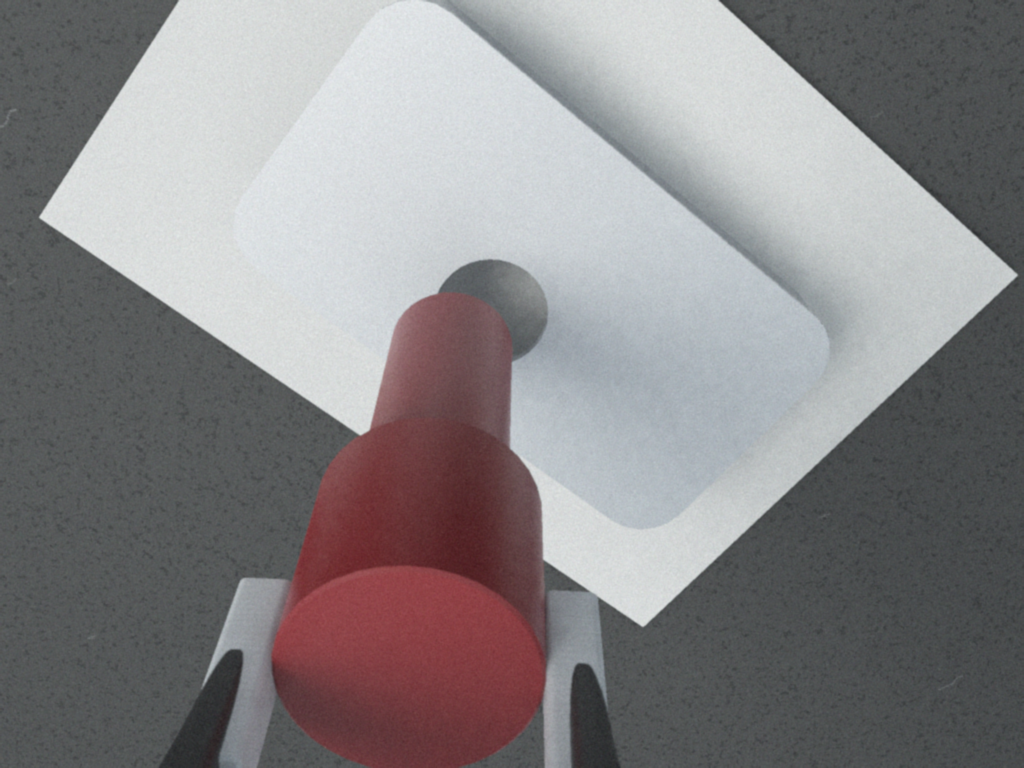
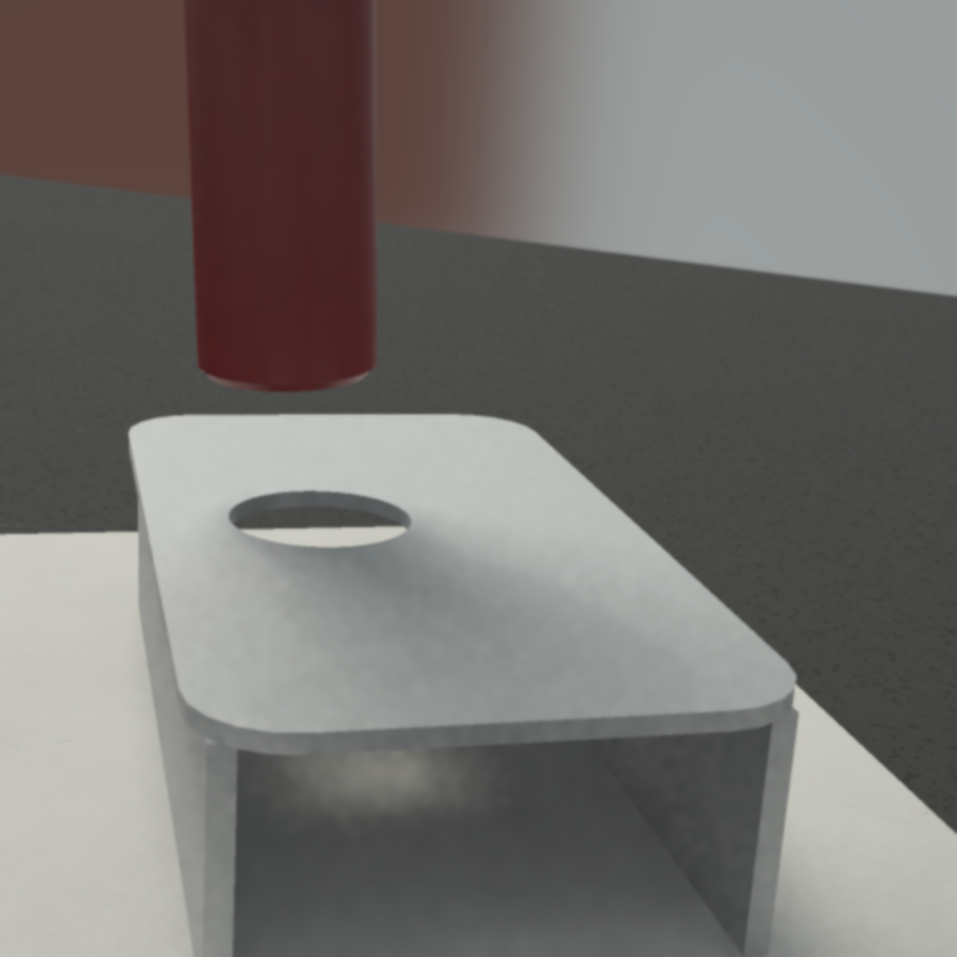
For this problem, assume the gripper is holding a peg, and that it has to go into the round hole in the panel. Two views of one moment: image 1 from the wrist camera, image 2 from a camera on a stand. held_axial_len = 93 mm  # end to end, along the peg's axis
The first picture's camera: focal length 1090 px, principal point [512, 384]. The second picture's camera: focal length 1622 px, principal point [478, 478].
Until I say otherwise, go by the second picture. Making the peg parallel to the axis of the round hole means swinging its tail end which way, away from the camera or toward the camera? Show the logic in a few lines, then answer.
If it were straight, the peg would be seen about 77° from end-on
It's seen about 76° from end-on
Its tail end leans 77 - 76 = 1° toward the camera, so its tip points away from the camera
Final answer: Away
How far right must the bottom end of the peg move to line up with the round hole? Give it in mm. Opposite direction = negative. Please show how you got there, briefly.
Tip at [287, 371], round hole at [320, 517]
Gap along the axis ≈ 18.8 mm
Pushed straight in, it lands at [283, 503]
Its miss has a component of 37.1 px left
Scale that way ≈ 7.31 px/mm
Offset = 37.1 / 7.31 = 5.1 mm
Final answer: 5.1
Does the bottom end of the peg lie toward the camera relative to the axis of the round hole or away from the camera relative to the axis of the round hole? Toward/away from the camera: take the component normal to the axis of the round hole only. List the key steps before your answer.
The second picture: tip at [287, 371], round hole at [320, 517]
The first picture: tip at [452, 344], round hole at [490, 313]
Let g be the gap along the axis, d the offset away from the second picture's camera, and s the offset to the right in the second picture
s ≈ -5.1 mm
In the second picture it looks 19.6 mm out along the axis: 0.95 g + 0.31 d = 19.6
In the first picture it looks 6.5 mm out along the axis: 0.37 g - 0.67 d - 0.64 s = 6.5
Solving: g = 18.8 mm, d = 5.6 mm
Final answer: Away
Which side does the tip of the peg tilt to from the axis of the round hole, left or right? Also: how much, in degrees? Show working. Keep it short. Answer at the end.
Tip at [287, 371]
30 mm back along its center line: [283, 147]
If it were straight, that would be at [294, 147]
The difference has a component of 11.2 px left
At about 7.73 px/mm, that's 11.2 / 7.73 = 1.4 mm
Its tail end leans asin(1.4 / 30) = 3° that way, so its tip points right
Final answer: Right, 3°
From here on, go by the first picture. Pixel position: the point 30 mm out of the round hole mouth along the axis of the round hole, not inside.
[489, 372]
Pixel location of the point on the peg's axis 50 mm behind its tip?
[433, 485]
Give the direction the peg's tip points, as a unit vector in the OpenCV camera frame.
[0.01, -0.48, 0.88]
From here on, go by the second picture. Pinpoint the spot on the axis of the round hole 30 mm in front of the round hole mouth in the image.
[328, 299]
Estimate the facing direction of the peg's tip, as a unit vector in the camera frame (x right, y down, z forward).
[-0.02, 0.95, 0.31]
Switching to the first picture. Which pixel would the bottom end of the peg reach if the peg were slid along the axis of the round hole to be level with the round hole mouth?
[455, 310]
